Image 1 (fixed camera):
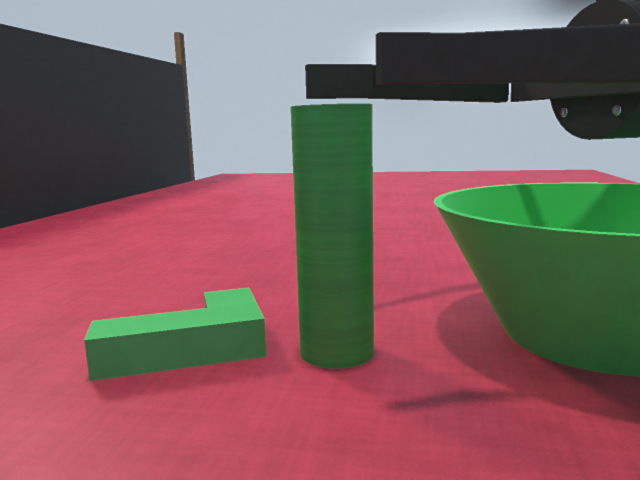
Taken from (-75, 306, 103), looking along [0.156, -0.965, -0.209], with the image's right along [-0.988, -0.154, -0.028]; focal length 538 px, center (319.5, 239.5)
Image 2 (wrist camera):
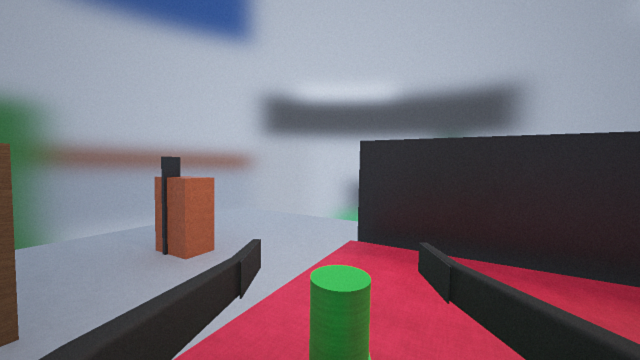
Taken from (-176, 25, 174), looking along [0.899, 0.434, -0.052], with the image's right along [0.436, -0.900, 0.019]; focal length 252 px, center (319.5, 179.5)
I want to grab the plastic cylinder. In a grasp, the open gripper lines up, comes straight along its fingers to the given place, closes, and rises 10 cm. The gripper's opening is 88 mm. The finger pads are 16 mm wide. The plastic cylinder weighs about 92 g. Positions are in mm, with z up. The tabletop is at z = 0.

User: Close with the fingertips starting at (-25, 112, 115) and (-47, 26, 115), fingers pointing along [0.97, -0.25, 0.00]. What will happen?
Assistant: It's held firmly, and lifts cleanly.
